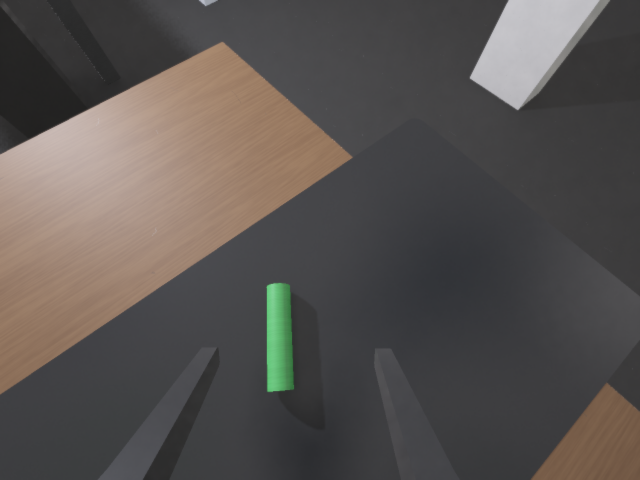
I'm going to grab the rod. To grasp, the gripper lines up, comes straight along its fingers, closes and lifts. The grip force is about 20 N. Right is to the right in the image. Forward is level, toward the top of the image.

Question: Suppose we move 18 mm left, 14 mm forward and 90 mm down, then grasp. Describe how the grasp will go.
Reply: It's held firmly, and lifts cleanly.
